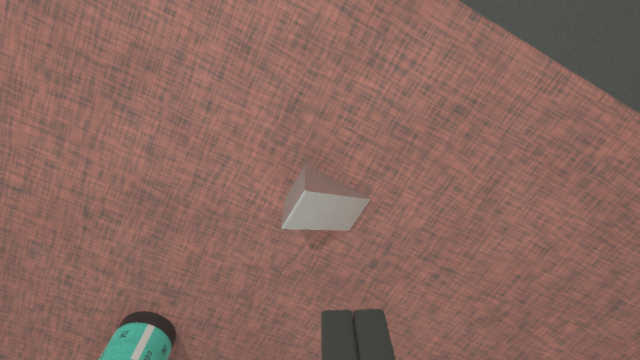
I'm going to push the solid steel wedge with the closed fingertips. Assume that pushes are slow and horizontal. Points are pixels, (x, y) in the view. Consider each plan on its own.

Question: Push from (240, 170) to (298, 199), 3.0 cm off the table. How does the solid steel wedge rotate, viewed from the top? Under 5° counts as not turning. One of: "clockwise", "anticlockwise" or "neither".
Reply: neither

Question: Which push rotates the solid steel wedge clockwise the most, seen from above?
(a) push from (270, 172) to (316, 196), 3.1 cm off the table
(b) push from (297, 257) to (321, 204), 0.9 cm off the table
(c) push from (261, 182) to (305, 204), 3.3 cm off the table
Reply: (a)

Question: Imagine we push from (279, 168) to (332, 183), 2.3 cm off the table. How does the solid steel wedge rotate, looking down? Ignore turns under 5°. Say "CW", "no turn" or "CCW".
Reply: CW

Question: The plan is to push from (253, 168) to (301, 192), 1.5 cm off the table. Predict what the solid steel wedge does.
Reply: It slides along with almost no turn.

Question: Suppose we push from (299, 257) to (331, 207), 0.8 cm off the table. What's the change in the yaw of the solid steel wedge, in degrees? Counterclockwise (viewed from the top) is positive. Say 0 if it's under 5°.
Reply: 36

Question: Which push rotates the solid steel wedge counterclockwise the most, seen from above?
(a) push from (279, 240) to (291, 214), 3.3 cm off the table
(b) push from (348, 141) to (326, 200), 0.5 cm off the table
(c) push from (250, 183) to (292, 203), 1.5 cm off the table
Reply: (c)

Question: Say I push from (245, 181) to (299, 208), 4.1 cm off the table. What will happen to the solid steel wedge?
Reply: It slides along with almost no turn.
